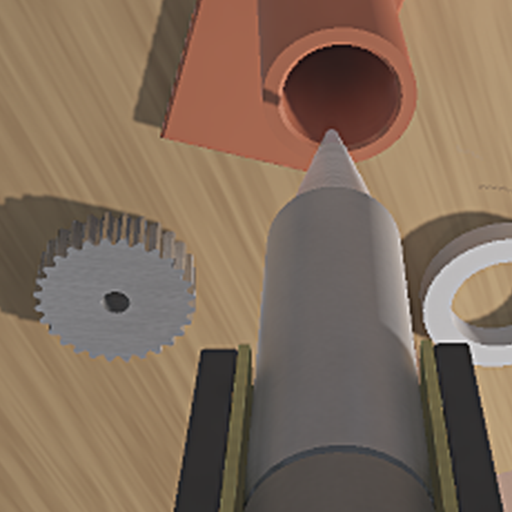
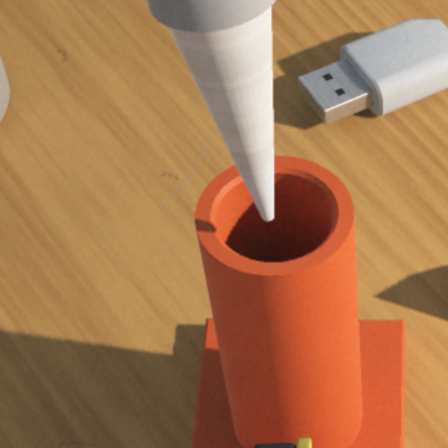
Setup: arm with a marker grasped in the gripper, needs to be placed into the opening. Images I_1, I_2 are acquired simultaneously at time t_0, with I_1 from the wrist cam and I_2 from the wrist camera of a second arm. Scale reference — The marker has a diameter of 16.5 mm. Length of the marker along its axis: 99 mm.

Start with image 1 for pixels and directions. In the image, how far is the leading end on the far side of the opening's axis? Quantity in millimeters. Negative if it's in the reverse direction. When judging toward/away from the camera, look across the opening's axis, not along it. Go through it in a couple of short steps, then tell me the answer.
Image 1: leading end at [331, 134], opening at [340, 98]
Image 2: leading end at [268, 217], opening at [274, 213]
Let g be the gap along the axis, d the offset away from image 1's camera, and s the offset to the right in image 1
s ≈ -2.1 mm
In image 1 it looks 5.0 mm out along the axis: 0.49 g + 0.87 d + 0.01 s = 5.0
In image 2 it looks -0.4 mm out along the axis: 0.66 g - 0.72 d + 0.22 s = -0.4
Solving: g = 4.0 mm, d = 3.5 mm
So: 3.5
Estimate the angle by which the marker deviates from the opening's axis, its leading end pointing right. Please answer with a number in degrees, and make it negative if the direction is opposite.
2
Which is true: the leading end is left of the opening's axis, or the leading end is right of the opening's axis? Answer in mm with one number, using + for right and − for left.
-2.1
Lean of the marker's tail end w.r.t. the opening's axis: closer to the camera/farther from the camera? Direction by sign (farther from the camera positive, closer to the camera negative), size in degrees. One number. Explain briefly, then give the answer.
If it were straight, the marker would be seen about 31° from end-on
It's seen about 22° from end-on
Its tail end leans 31 - 22 = 9° closer to the camera, so its leading end points farther from the camera
So: -9
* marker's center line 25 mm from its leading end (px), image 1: [333, 205]
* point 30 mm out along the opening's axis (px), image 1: [358, 211]
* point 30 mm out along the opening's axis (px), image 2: [257, 63]
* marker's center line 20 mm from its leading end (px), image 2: [241, 106]
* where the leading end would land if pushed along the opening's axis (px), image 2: [270, 234]
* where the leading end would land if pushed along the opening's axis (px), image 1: [329, 121]
